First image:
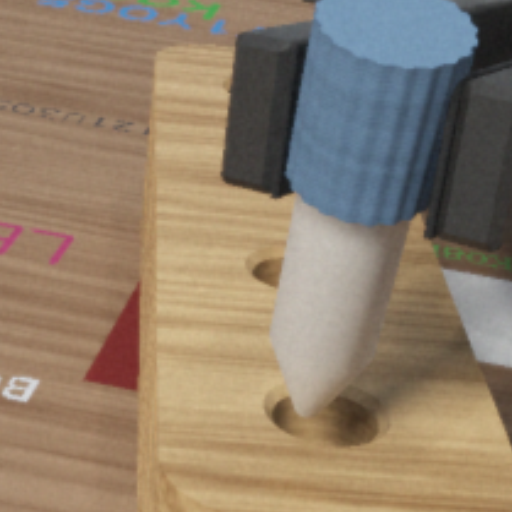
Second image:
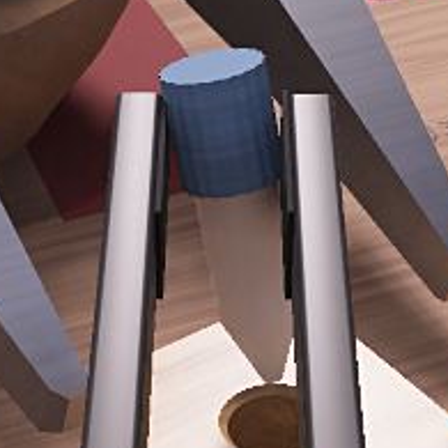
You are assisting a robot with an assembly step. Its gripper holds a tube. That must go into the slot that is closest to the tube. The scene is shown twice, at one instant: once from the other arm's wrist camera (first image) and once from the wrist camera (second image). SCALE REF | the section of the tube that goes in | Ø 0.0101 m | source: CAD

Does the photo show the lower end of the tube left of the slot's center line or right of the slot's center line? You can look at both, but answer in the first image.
left
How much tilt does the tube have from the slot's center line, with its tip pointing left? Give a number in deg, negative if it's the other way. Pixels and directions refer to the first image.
2
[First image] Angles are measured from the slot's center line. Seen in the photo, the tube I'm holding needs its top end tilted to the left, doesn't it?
Yes
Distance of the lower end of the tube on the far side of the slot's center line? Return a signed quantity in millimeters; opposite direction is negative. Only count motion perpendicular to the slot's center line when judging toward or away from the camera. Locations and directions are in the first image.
-4
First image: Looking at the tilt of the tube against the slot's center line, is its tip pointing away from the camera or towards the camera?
away
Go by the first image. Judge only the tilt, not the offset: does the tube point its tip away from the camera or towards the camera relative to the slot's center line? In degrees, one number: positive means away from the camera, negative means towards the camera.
13
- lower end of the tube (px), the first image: x=307, y=408
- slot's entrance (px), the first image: x=327, y=411
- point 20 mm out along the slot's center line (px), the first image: x=361, y=229
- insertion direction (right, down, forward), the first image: [-0.11, 0.80, 0.59]
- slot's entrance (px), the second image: x=272, y=418
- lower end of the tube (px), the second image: x=272, y=378
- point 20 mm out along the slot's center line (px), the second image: x=264, y=284
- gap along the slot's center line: 2 mm
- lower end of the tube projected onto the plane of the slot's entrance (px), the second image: x=273, y=393
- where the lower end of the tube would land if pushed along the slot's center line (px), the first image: x=303, y=428
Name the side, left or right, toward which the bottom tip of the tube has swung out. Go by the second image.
right
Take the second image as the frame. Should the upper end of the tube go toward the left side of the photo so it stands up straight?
No
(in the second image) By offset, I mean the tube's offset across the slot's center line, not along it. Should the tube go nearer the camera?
Yes
